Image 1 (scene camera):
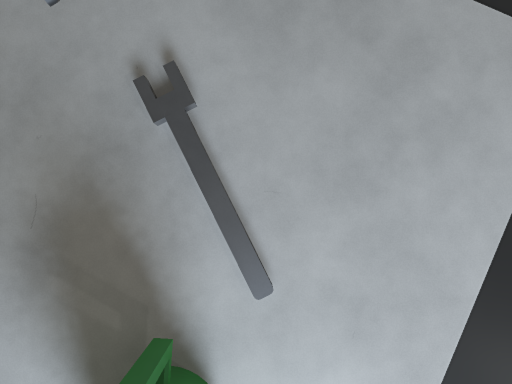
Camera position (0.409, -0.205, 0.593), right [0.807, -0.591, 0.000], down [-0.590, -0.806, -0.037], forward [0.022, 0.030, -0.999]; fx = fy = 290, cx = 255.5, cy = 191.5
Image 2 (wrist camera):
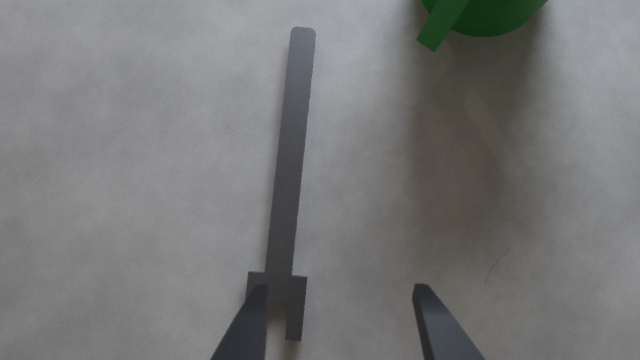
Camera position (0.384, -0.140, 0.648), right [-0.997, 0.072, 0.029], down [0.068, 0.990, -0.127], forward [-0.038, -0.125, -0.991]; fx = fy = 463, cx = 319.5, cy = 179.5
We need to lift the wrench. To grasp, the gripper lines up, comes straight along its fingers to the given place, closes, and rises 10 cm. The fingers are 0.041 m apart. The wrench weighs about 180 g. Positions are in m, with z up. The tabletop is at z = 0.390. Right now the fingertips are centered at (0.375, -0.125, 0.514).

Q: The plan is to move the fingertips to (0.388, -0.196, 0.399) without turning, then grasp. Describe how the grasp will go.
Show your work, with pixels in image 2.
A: Open fingertips: (255, 138) and (330, 138)
Their height above the table: 0.009 m
Way in: clear.
The fingers overlap it by 0.003 m from their tips.
Width at the pads: 0.014 m
Once gripped, the pads press on it about 10° from head-on.
Weight: about 180 g
Center of mass: (287, 191)
The pads can hold that.
Answer: It's held firmly, and lifts cleanly.

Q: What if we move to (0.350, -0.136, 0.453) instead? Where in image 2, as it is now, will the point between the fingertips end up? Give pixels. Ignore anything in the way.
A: (389, 244)

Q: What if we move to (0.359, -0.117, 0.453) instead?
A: (370, 291)
